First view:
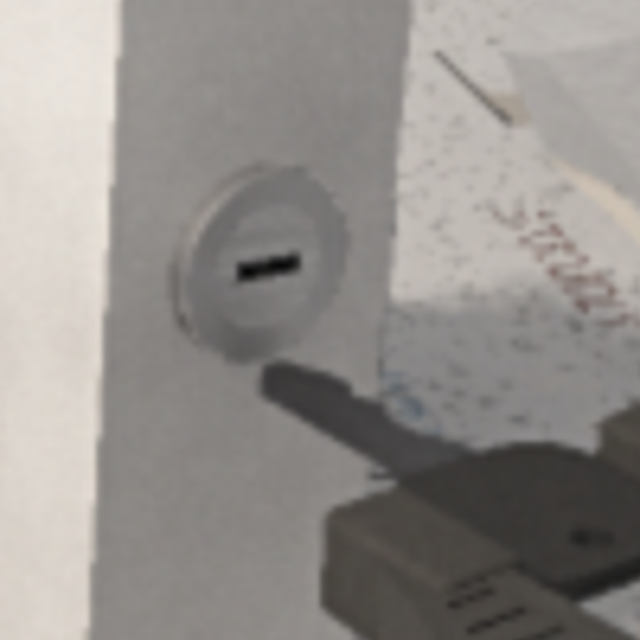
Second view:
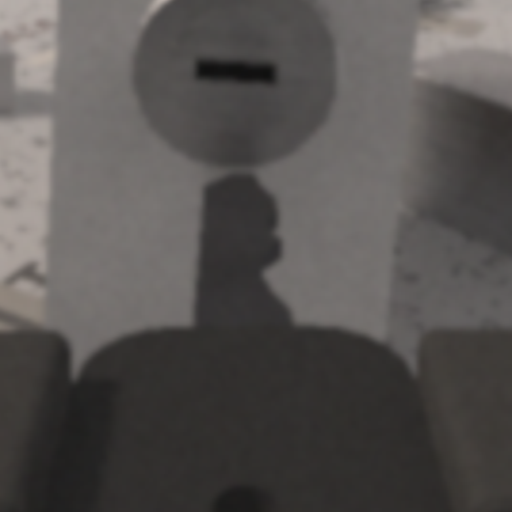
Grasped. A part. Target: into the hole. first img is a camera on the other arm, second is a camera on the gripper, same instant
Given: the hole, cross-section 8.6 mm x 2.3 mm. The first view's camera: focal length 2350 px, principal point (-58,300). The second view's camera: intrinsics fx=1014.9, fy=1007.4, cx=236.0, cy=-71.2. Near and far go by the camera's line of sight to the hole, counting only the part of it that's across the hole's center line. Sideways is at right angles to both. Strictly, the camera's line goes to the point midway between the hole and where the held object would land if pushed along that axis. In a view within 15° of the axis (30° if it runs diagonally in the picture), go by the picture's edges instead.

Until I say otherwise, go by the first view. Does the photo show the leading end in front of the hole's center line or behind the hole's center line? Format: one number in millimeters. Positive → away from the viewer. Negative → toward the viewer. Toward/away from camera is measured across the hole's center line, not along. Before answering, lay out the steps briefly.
The first view: leading end at (272,369), hole at (268,267)
The second view: leading end at (242,181), hole at (235,71)
Let g be the gap along the axis, d the offset away from the first view's camera, and s the offset downward in the first view
s ≈ 9.3 mm
In the first view it looks 5.5 mm out along the axis: 0.67 g + 0.74 d - 0.02 s = 5.5
In the second view it looks 0.8 mm across the axis (right is positive): 0.82 d - 0.58 s = 0.8
Solving: g = 0.1 mm, d = 7.6 mm
Final answer: 7.6
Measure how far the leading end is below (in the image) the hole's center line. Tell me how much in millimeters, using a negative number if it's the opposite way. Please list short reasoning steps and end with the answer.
Leading end at (272,369), hole at (268,267)
Gap along the axis ≈ 0.1 mm
Pushed straight in, it lands at (272,368)
Its miss has a component of 86.8 px toward the bottom of the picture
Scale that way ≈ 9.3 px/mm
Offset = 86.8 / 9.3 = 9.3 mm
Final answer: 9.3
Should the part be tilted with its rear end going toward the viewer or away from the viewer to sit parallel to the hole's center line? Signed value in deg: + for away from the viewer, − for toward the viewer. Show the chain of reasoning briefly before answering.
Leading end at (272,369)
50 mm back along its center line: (602,557)
If it were straight, that would be at (602,557)
The difference has a component of 0.0 px away from the viewer
At about 6.98 px/mm, that's 0.0 / 6.98 = 0.0 mm
Its rear end leans asin(0.0 / 50) = 0° that way
Final answer: 0
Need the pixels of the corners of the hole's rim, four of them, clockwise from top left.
(236,263), (301,251), (299,272), (234,284)
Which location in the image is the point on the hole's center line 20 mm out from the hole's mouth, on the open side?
(388,329)
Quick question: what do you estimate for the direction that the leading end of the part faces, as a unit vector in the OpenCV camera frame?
[-0.49, -0.32, 0.81]
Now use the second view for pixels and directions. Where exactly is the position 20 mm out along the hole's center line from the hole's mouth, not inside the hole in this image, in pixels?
(235,145)
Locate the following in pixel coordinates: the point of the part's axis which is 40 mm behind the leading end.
(245,432)
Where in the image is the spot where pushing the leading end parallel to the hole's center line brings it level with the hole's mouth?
(242,180)
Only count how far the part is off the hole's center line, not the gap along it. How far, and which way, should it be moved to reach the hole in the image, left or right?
0.7 mm left
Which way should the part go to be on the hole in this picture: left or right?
left
